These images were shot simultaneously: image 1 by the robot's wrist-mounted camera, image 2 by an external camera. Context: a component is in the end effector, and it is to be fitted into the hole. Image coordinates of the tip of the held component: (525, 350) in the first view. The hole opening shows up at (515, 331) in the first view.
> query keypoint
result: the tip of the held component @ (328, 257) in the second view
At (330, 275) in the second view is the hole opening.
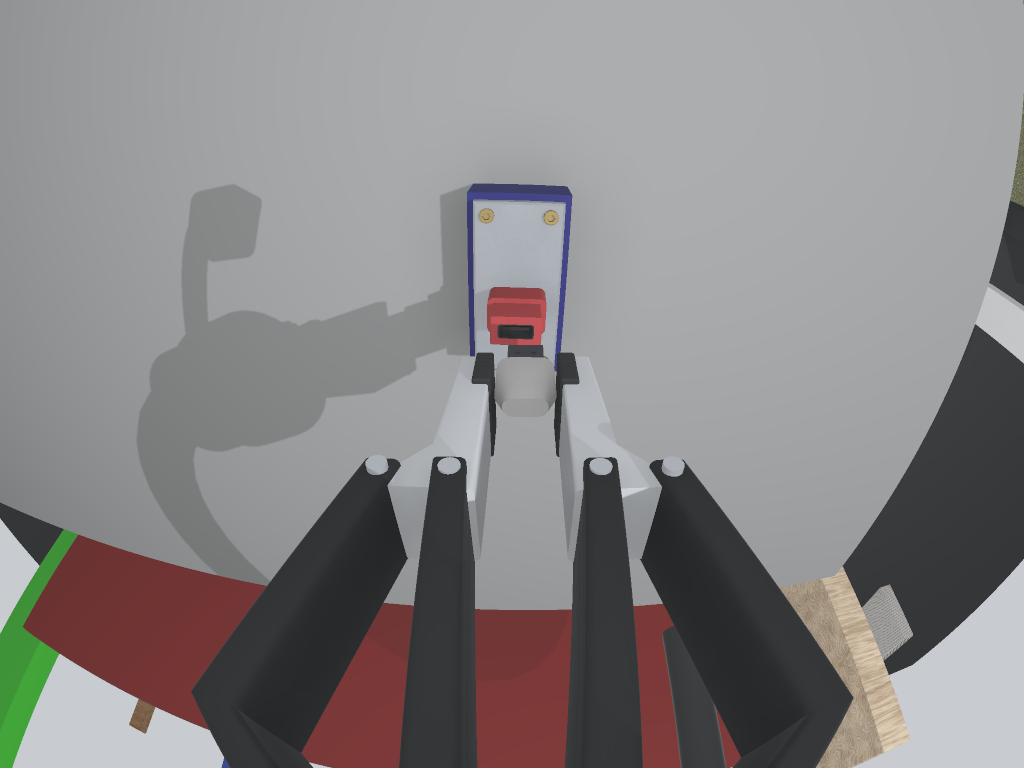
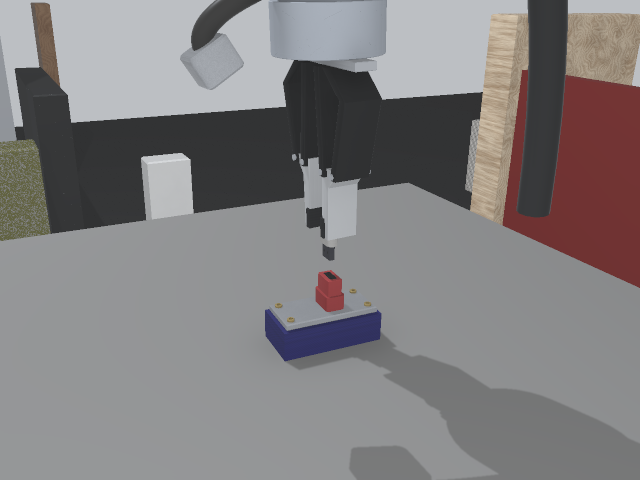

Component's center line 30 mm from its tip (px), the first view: (525, 401)
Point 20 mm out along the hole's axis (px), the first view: (514, 359)
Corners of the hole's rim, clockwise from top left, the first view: (498, 325), (533, 326), (532, 338), (498, 337)
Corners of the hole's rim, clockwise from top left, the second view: (323, 273), (329, 272), (336, 278), (330, 279)
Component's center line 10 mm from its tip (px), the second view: (328, 245)
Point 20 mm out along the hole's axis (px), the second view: (330, 251)
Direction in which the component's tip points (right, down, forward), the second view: [-0.02, 0.93, 0.37]
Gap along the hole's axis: 13.6 mm
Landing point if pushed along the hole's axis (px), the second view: (327, 273)
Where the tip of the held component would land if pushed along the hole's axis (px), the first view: (525, 332)
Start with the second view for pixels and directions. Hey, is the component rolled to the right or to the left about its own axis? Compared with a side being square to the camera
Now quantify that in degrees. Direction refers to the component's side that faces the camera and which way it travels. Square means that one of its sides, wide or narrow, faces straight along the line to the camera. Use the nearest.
Can't tell exactly from this view: somewhere between 20° right and 51° right. I'd look again from closer, or from another side.
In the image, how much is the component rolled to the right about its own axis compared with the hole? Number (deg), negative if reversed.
2
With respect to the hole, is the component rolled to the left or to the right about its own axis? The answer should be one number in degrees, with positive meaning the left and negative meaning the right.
-2
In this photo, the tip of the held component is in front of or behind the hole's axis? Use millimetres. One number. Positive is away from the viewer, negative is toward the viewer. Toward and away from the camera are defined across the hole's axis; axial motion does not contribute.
3.3
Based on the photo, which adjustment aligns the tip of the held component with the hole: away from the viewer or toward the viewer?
Toward
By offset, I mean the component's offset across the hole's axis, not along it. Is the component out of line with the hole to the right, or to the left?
left
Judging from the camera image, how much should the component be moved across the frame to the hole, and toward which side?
1.6 mm toward the right
